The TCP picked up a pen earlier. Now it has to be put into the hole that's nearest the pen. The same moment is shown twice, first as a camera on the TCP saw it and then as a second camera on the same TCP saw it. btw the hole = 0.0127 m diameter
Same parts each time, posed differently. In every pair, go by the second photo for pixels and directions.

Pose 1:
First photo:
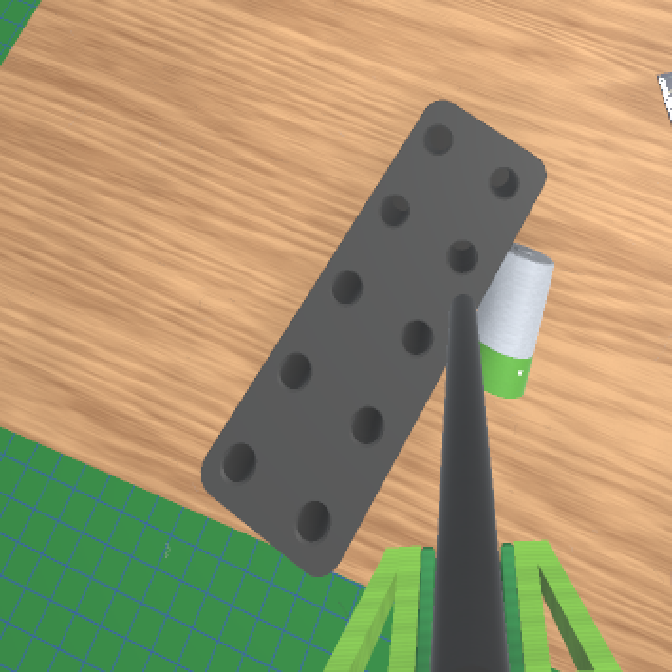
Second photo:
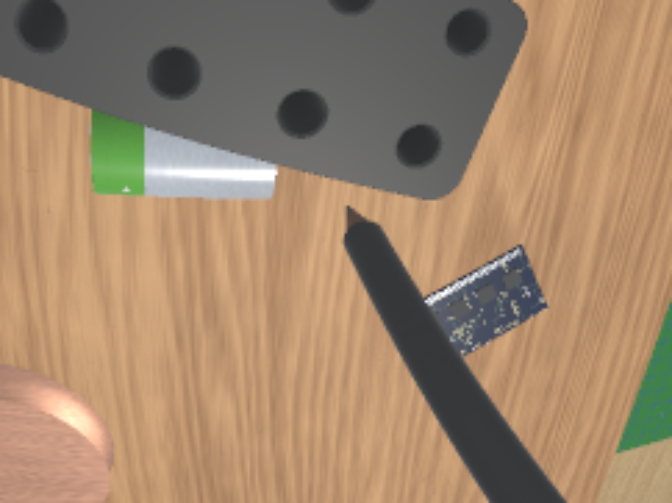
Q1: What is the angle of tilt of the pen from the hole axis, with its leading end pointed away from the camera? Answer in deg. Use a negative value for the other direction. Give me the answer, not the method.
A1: 0

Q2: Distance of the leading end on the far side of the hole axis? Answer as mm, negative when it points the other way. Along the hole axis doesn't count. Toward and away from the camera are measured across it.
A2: 0.0

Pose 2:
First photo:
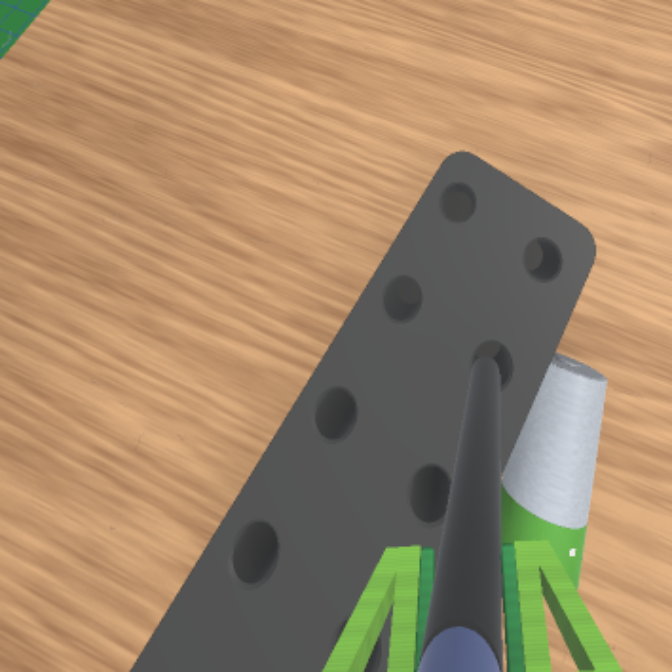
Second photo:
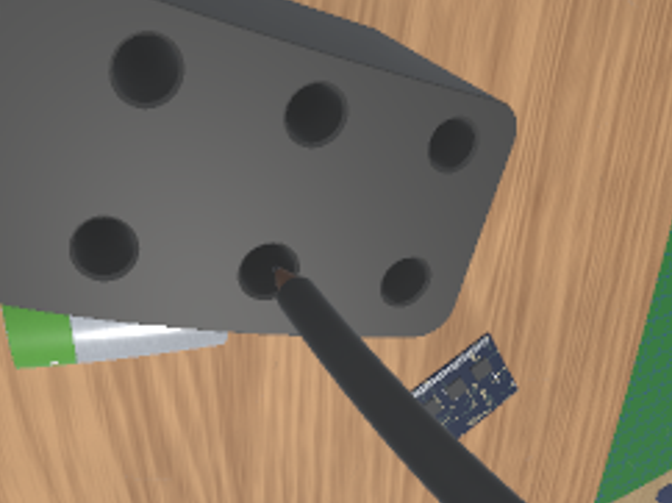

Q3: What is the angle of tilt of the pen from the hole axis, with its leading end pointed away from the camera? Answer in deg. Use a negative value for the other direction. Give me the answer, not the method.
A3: 4

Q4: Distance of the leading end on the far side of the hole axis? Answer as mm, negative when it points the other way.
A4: -1.3

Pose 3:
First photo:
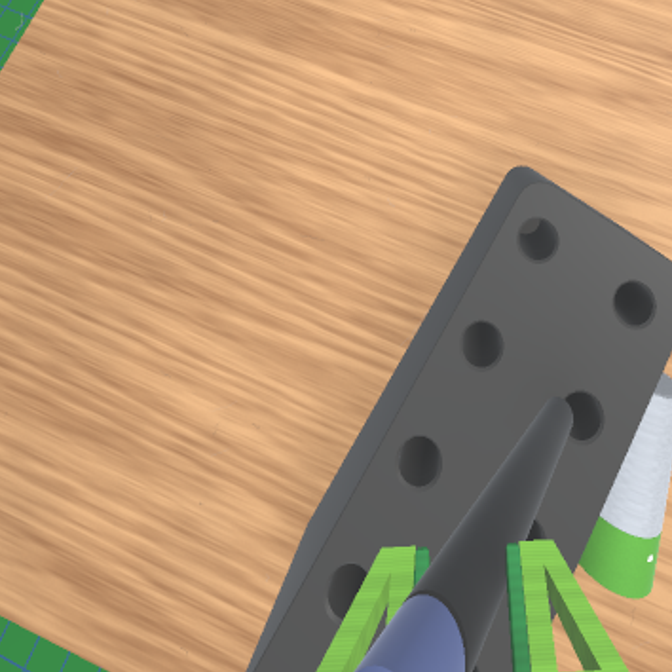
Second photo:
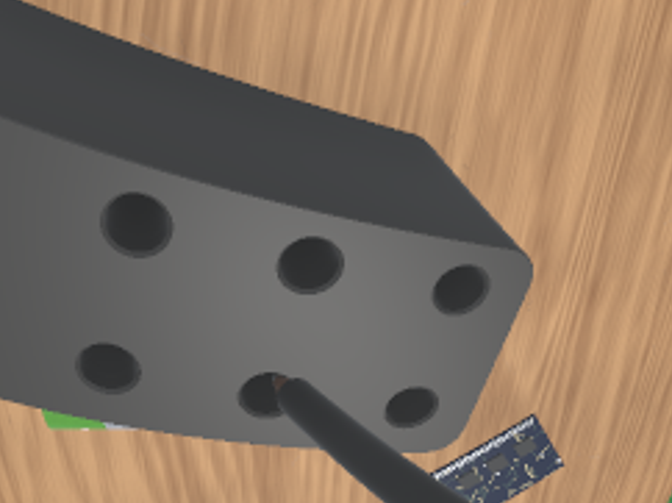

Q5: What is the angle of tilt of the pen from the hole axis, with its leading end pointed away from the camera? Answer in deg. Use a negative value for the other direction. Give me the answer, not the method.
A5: 18

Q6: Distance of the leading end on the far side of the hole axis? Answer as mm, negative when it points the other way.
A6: -5.8

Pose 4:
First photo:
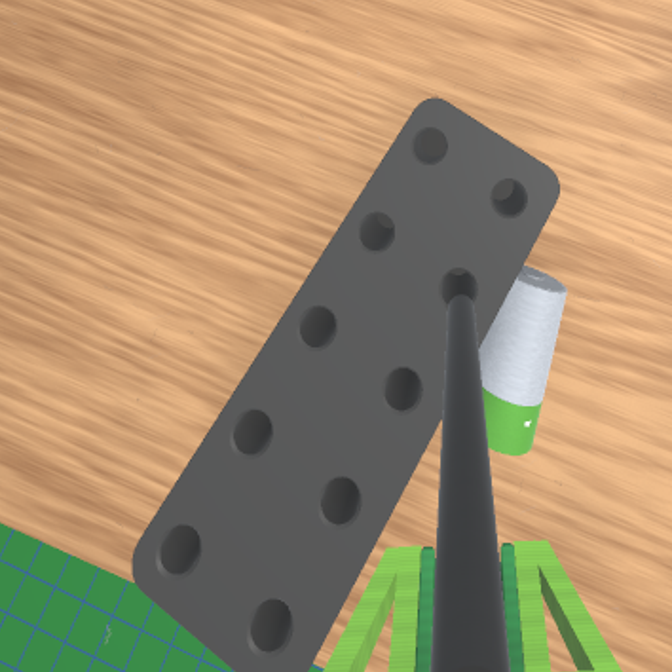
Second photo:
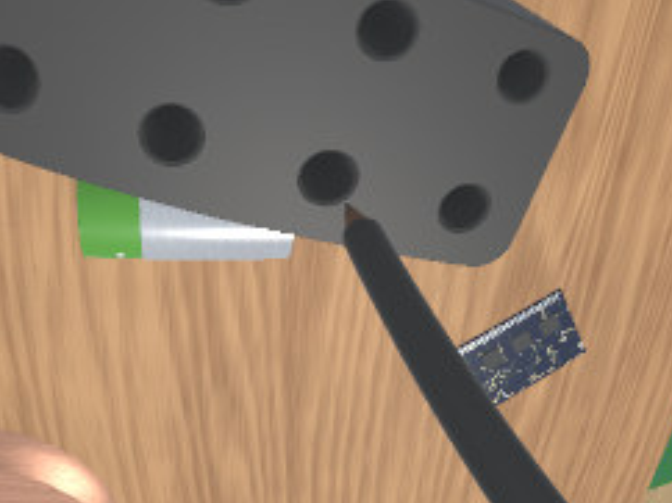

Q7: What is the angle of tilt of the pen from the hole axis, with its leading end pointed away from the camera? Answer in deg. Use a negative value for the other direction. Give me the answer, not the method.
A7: 0

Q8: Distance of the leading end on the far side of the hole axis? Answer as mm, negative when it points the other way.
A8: 1.1
